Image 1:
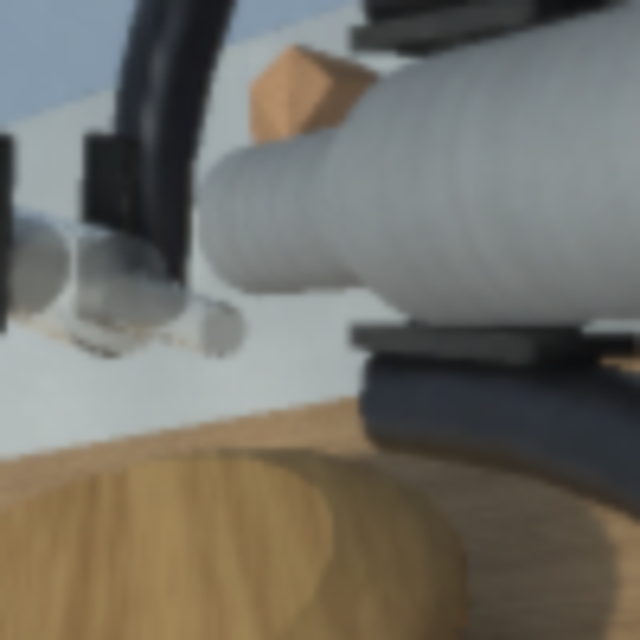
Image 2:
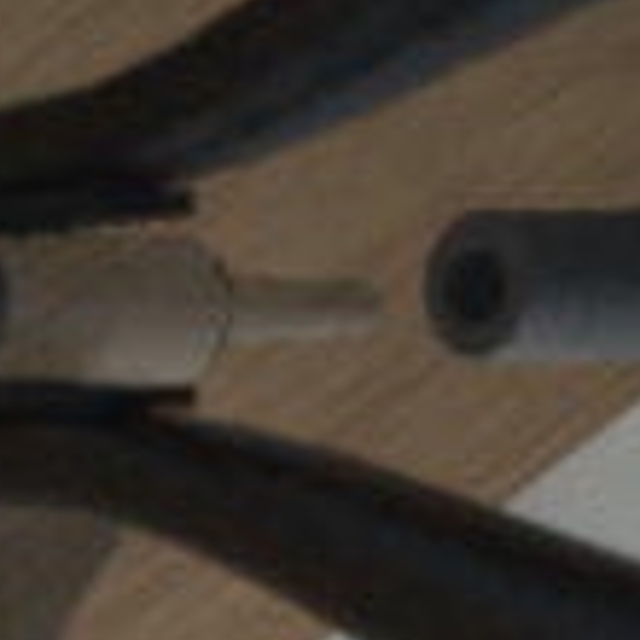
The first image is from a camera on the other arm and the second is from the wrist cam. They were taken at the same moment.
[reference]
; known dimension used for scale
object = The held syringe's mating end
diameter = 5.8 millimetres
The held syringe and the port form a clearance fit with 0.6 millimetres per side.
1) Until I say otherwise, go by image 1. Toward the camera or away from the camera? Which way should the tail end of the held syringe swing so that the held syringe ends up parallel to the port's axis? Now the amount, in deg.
2° toward

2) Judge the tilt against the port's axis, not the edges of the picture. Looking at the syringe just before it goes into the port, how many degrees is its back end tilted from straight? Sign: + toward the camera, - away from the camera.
-2°

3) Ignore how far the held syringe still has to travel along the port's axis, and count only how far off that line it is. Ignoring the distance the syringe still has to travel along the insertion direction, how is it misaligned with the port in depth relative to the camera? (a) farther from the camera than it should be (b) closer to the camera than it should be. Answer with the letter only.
b

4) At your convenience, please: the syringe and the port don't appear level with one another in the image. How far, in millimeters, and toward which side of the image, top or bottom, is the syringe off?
Toward the bottom, 9.2 mm

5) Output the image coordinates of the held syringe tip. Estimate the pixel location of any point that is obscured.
(223, 331)

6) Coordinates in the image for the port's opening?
(256, 221)

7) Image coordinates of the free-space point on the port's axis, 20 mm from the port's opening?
(144, 237)

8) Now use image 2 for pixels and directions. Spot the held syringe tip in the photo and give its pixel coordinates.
(360, 308)

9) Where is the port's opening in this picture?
(474, 286)

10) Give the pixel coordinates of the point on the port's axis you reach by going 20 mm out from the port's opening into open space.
(261, 290)

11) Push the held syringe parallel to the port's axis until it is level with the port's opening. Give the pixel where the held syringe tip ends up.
(397, 307)

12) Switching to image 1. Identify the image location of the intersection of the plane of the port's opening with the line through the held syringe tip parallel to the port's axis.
(246, 330)

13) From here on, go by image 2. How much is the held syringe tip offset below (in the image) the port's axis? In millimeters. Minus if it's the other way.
1.7

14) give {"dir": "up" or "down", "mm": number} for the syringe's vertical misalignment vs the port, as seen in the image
{"dir": "down", "mm": 1.7}
